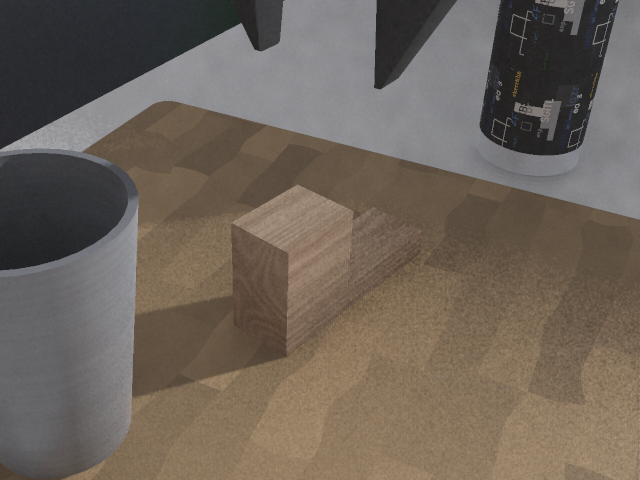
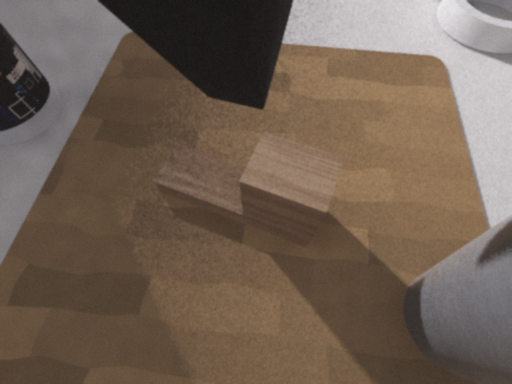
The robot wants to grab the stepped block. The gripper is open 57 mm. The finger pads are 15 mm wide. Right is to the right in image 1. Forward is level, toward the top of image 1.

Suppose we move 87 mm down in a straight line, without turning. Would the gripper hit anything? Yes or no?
No
